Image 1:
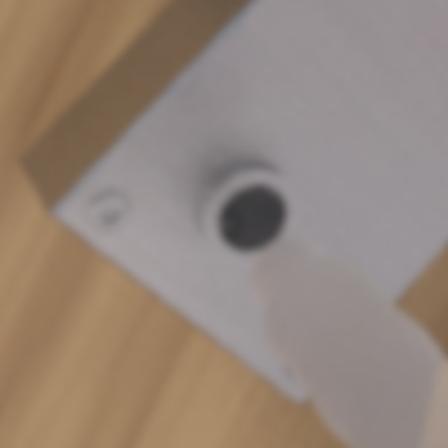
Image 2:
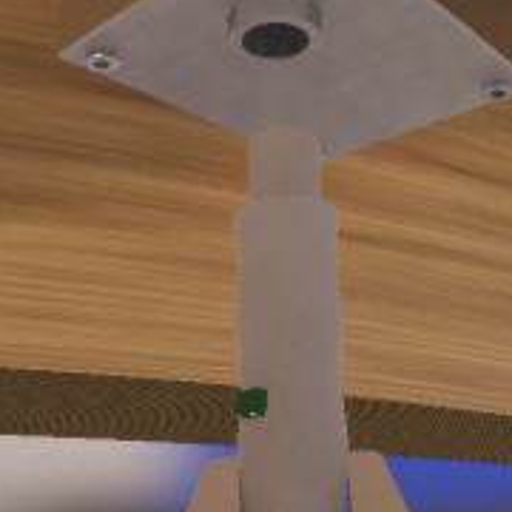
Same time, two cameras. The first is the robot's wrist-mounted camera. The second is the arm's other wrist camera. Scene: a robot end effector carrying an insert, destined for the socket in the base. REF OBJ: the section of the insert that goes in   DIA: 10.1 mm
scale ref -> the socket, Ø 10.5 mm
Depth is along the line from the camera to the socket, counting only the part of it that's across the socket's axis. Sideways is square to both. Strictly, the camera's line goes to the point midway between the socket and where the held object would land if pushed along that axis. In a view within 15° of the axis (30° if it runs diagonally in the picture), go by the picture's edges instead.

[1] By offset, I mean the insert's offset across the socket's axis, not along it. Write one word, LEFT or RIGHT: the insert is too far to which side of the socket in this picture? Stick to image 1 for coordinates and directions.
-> LEFT

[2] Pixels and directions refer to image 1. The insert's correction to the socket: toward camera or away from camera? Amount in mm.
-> Away from camera, 2.0 mm.
